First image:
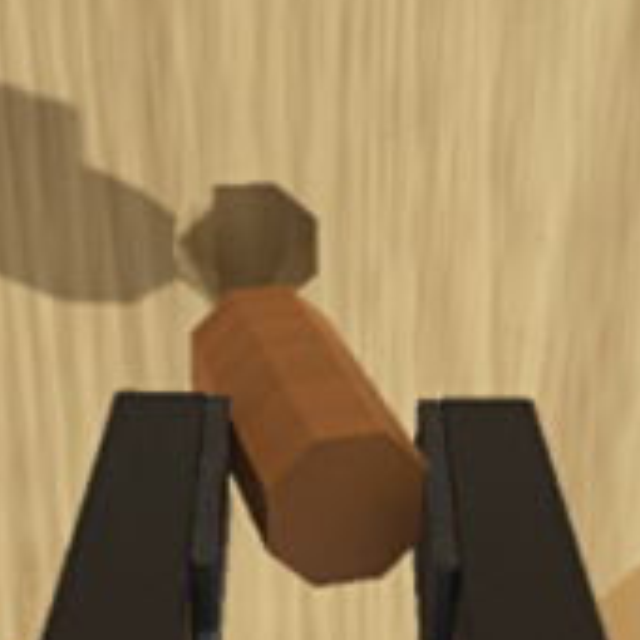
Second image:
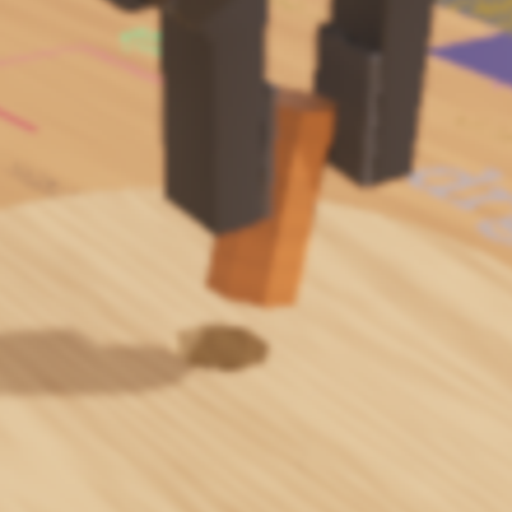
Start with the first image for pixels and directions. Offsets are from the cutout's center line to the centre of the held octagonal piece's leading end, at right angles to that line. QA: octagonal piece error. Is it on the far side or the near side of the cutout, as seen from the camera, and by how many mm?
Far side, 5 mm
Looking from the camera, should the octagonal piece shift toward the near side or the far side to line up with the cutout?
Near side
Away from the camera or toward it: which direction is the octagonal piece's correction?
Toward the camera.
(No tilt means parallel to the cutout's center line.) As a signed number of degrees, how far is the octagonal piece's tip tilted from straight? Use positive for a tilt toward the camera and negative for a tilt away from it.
-5°
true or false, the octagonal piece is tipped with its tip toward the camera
false
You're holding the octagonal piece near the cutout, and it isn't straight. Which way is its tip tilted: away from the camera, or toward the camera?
away
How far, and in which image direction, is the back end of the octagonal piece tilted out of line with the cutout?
12° to the right
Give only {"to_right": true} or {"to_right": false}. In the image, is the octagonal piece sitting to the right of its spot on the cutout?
{"to_right": true}
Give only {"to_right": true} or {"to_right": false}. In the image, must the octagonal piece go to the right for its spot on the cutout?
{"to_right": false}
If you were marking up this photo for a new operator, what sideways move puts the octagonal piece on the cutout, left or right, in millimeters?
Left, 1 mm
